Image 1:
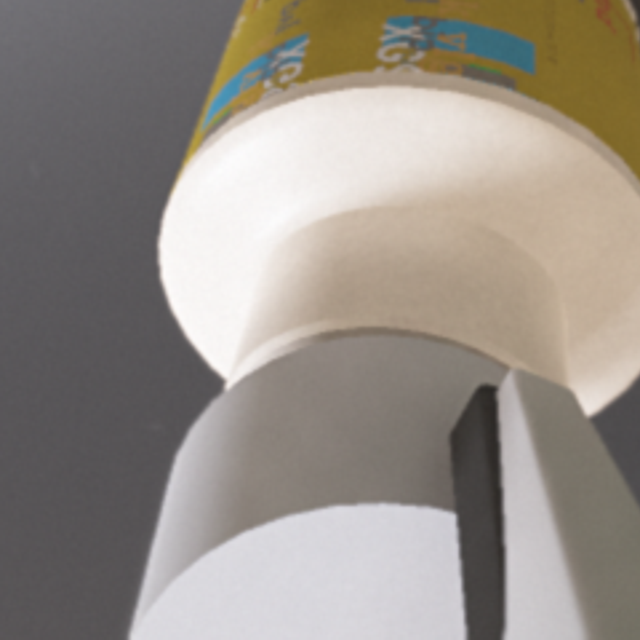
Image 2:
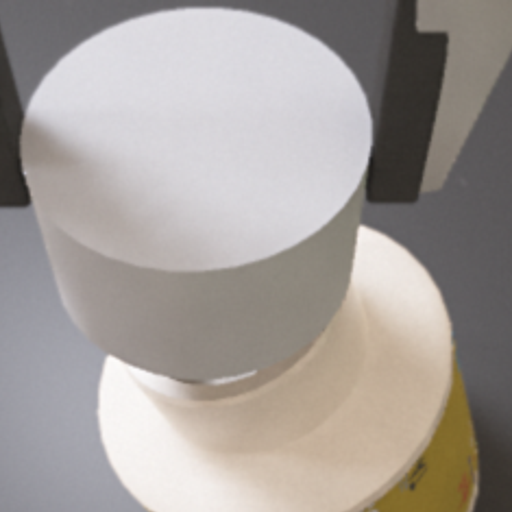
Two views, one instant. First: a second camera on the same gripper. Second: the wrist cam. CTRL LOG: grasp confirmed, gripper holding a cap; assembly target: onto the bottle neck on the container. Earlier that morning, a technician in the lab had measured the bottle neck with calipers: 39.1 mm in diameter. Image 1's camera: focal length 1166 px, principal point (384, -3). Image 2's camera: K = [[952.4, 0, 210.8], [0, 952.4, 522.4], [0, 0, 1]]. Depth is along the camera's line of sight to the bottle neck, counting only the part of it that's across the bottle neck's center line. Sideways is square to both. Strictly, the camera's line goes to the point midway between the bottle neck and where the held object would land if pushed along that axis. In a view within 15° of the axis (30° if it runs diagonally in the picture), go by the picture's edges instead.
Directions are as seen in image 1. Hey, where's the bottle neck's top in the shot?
(393, 443)
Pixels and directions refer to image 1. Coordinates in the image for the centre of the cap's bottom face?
(379, 519)
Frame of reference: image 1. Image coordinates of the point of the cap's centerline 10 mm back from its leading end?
(379, 595)
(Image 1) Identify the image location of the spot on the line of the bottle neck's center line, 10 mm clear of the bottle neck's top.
(383, 526)
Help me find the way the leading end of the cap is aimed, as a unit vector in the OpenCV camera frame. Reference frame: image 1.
[0.00, -0.29, 0.96]
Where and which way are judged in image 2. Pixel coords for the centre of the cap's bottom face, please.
(203, 254)
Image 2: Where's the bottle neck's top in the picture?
(223, 295)
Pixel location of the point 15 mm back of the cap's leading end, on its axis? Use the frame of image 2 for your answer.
(198, 180)
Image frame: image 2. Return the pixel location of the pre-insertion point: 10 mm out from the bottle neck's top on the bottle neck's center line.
(201, 256)
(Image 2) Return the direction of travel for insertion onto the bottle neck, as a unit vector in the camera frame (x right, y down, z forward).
[0.34, 0.37, 0.86]
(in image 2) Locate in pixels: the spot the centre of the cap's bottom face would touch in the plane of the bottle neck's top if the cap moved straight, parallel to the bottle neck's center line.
(224, 291)
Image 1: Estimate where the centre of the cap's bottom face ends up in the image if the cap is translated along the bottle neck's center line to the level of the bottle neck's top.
(389, 440)
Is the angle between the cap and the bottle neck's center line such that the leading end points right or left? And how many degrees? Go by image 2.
16° left
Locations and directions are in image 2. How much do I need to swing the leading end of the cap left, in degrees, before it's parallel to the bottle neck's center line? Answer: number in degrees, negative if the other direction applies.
-16
